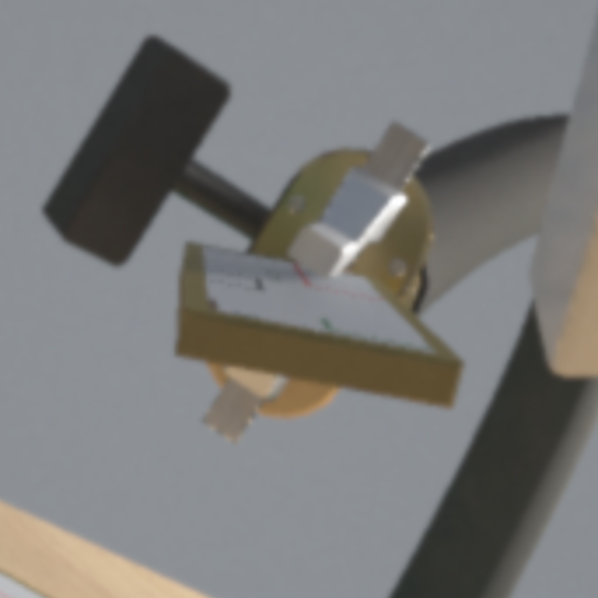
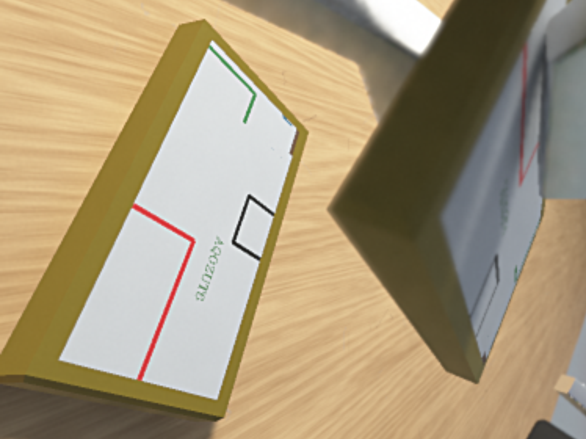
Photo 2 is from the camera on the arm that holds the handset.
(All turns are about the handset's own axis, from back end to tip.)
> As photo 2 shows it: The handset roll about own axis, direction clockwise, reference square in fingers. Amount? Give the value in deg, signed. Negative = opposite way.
20.2
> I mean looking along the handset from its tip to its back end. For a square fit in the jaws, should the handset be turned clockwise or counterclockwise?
clockwise
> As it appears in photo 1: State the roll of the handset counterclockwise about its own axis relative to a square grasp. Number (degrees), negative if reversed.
20.2
